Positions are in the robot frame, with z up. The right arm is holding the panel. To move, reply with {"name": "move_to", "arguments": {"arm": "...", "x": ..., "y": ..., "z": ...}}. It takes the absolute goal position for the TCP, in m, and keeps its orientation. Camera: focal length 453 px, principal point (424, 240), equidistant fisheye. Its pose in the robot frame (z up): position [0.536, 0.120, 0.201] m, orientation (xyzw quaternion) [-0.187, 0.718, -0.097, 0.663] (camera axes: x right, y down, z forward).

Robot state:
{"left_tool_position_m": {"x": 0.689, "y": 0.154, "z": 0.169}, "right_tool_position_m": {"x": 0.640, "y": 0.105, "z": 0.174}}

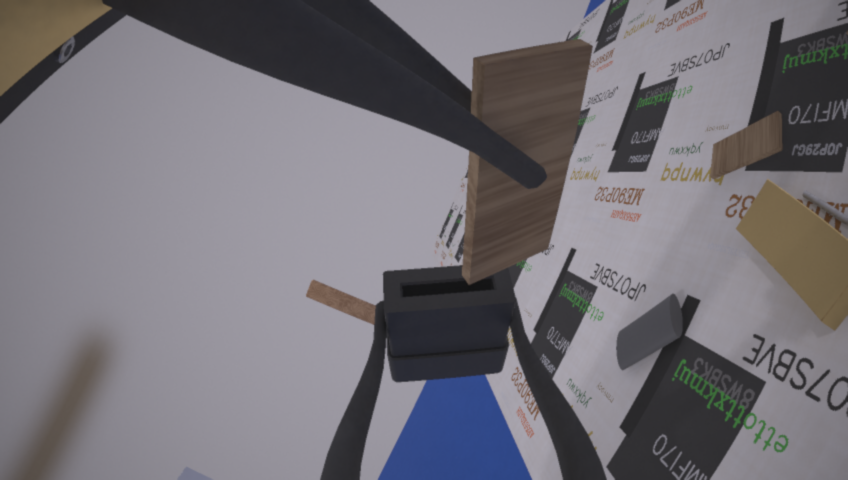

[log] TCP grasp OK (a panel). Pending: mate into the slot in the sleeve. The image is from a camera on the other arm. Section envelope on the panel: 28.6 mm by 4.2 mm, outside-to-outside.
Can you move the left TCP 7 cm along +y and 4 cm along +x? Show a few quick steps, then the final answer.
Now at {"x": 0.689, "y": 0.154, "z": 0.169}
Move by {"x": 0.040, "y": 0.070, "z": 0.000}
x: 0.689 + 0.040 = 0.729
y: 0.154 + 0.070 = 0.224
z: 0.169 + 0.000 = 0.169
Answer: {"name": "move_to", "arguments": {"arm": "left", "x": 0.729, "y": 0.224, "z": 0.169}}
